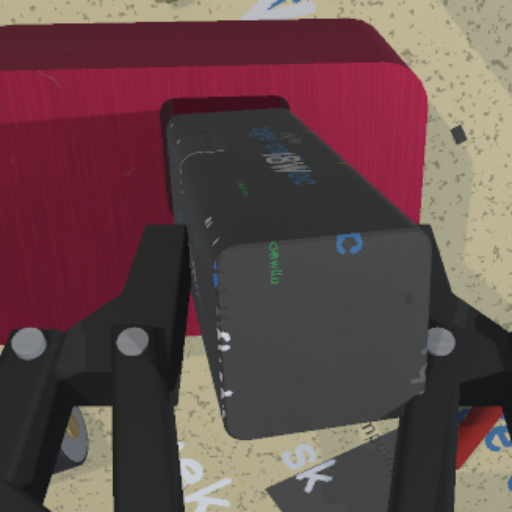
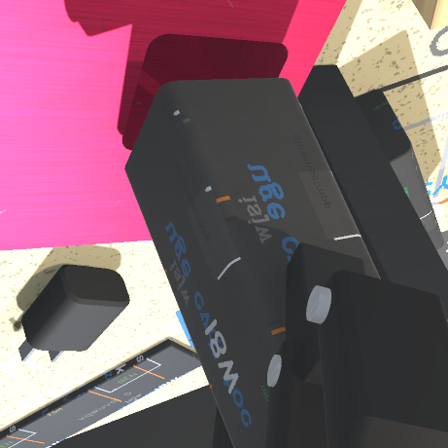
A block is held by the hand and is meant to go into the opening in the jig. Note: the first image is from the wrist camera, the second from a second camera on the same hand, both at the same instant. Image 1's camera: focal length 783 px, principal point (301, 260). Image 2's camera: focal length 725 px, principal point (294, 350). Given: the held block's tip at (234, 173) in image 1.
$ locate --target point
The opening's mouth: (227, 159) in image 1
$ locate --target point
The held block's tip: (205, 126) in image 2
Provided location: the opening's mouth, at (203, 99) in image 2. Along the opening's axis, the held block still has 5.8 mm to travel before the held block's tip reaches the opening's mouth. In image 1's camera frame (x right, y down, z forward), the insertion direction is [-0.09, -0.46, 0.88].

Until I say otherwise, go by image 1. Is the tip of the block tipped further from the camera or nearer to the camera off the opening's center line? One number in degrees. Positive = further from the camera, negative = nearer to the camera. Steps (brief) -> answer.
Tip at (234, 173)
50 mm back along its center line: (279, 254)
If it were straight, that would be at (237, 282)
The difference has a component of 25.3 px nearer to the camera
At about 5.37 px/mm, that's 25.3 / 5.37 = 4.7 mm
Its rear end leans asin(4.7 / 50) = 5° that way, so its tip points further from the camera
Answer: 5
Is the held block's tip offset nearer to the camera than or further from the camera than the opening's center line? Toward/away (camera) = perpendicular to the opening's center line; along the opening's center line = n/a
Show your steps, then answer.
Image 1: tip at (234, 173), opening at (227, 159)
Image 2: tip at (205, 126), opening at (203, 99)
Let g be the gap along the axis, d the offset away from image 1's camera, and s the offset to the right in image 1
s ≈ 1.4 mm
In image 1 it looks 3.2 mm out along the axis: 0.34 g + 0.94 d - 0.01 s = 3.2
In image 2 it looks 4.6 mm out along the axis: 0.75 g - 0.39 d + 0.53 s = 4.6
Solving: g = 5.8 mm, d = 1.3 mm
Answer: further
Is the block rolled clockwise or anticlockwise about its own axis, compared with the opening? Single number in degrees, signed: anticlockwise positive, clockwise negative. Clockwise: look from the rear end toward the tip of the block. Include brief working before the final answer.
Across its tip, its midline runs from (172, 178) to (293, 168)
Matched to the opening, that would run from (172, 178) to (293, 168)
So it's rolled about 0°
Answer: 0
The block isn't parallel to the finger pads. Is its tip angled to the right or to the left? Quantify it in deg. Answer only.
13 degrees left
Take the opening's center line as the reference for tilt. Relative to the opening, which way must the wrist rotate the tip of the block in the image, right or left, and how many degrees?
Right, 8 degrees
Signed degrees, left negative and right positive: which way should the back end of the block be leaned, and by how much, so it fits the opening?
-8°
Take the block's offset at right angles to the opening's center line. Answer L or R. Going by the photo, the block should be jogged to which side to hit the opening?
L
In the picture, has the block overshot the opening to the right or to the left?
It has overshot to the right.
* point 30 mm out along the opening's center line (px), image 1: (228, 212)
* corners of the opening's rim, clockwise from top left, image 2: (151, 32), (293, 44), (244, 150), (118, 151)
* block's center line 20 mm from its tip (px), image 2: (243, 215)
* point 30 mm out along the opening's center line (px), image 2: (256, 219)
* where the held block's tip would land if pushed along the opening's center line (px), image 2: (195, 104)
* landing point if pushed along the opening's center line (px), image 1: (233, 164)
